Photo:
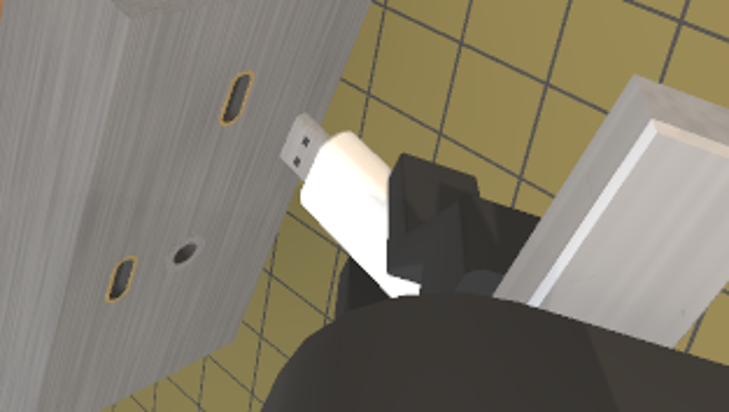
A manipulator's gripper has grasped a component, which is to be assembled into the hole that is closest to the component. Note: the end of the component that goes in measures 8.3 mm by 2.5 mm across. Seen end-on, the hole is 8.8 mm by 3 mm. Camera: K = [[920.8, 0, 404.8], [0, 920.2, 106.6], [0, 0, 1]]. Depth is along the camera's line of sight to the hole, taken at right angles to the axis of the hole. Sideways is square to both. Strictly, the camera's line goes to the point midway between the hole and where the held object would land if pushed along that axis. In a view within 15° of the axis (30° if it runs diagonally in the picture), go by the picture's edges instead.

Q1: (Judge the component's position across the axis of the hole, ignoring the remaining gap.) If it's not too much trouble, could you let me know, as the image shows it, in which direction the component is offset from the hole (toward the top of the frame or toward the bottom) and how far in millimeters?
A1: Toward the top of the frame, 1.9 mm
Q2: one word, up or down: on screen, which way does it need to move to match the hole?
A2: down
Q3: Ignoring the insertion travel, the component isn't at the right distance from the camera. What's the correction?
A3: Bring it closer to the camera.
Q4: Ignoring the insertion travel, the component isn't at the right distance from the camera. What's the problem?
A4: It's too far from the camera.
